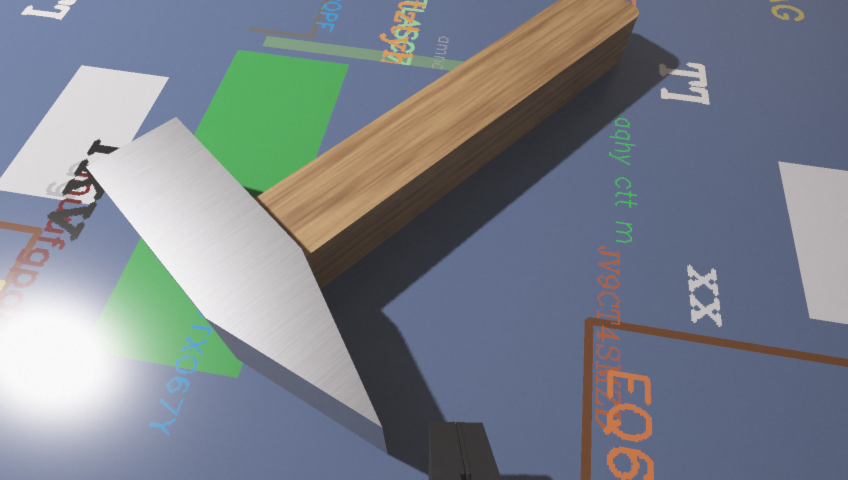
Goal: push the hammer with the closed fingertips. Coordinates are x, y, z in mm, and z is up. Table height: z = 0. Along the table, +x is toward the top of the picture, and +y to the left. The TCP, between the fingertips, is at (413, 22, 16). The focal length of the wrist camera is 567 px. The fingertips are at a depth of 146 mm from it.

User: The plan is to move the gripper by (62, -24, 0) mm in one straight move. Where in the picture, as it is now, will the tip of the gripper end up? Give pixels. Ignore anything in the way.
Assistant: (526, 255)

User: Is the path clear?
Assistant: Yes.

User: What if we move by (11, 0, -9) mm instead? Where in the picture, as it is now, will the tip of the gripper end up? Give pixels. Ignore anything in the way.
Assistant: (452, 426)
